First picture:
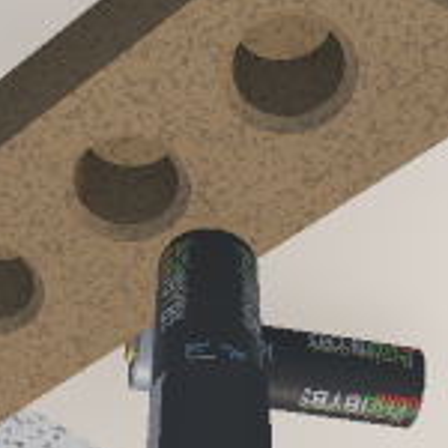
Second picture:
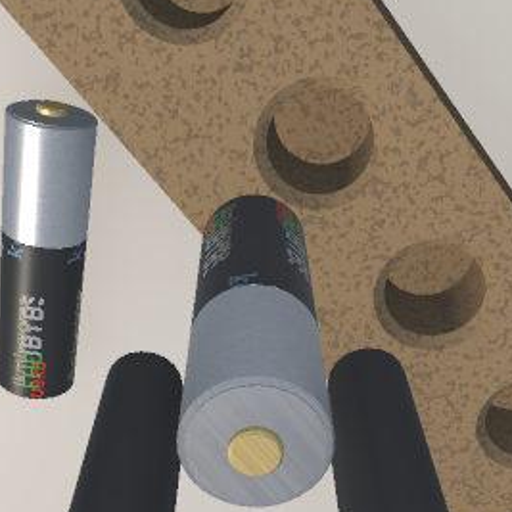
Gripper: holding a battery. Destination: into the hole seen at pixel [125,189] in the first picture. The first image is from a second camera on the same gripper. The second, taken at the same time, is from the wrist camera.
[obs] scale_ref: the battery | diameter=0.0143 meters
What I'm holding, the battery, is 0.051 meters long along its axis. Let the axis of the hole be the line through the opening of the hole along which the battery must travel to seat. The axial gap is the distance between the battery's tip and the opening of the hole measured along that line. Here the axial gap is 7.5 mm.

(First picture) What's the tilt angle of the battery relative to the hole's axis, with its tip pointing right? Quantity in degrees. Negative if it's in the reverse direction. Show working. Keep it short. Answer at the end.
Tip at [207, 269]
10 mm back along its center line: [207, 310]
If it were straight, that would be at [208, 315]
The difference has a component of 1.1 px left
At about 7.34 px/mm, that's 1.1 / 7.34 = 0.1 mm
Its rear end leans asin(0.1 / 10) = 1° that way, so its tip points right
=> 1
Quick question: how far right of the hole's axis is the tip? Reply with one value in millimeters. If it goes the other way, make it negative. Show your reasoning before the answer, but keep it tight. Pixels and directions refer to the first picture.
Tip at [207, 269], hole at [125, 189]
Gap along the axis ≈ 7.5 mm
Pushed straight in, it lands at [207, 237]
Its miss has a component of 83.0 px right
Scale that way ≈ 6.99 px/mm
Offset = 83.0 / 6.99 = 11.9 mm
=> 11.9
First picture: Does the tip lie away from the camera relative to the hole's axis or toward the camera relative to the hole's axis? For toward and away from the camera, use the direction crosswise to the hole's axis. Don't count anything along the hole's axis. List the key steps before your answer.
The first picture: tip at [207, 269], hole at [125, 189]
The second picture: tip at [253, 243], hole at [319, 145]
Let g be the gap along the axis, d the offset away from the first picture's camera, and s the offset to the right in the first picture
s ≈ 11.9 mm
In the first picture it looks 10.3 mm out along the axis: 0.58 g + 0.82 d - 0.04 s = 10.3
In the second picture it looks -7.8 mm across the axis (right is positive): -1.0 d + 0.02 s = -7.8
Solving: g = 7.2 mm, d = 8.0 mm
=> Away
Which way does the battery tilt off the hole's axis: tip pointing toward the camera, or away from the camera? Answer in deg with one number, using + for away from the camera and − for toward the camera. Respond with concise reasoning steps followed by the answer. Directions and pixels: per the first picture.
If it were straight, the battery would be seen about 38° from end-on
It's seen about 33° from end-on
Its rear end leans 38 - 33 = 5° toward the camera, so its tip points away from the camera
=> 5
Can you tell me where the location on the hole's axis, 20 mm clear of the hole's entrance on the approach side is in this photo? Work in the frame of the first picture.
[120, 278]
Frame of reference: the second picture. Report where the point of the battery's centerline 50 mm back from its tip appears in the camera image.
[255, 447]
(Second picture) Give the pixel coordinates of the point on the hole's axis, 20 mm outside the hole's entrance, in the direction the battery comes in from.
[314, 193]
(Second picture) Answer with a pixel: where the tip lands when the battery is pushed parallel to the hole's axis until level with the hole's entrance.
[258, 224]
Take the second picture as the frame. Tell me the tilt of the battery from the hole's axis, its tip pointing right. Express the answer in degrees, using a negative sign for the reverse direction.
-5
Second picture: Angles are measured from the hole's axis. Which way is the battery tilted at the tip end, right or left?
Left
